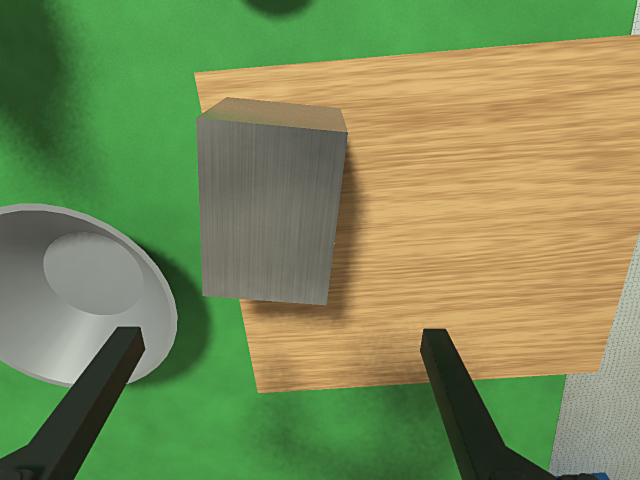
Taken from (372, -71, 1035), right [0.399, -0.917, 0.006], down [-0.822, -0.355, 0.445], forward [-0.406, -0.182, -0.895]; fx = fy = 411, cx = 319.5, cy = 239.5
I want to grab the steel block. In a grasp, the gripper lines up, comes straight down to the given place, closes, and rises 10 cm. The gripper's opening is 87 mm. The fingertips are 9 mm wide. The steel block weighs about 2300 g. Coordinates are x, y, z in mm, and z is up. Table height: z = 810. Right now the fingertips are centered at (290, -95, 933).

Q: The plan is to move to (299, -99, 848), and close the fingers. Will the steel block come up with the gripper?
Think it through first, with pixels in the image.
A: Open fingertips: (220, 212) and (397, 213)
Their height above the table: 38 mm
Way in: a finger hits the steel block at (210, 241).
Answer: No.
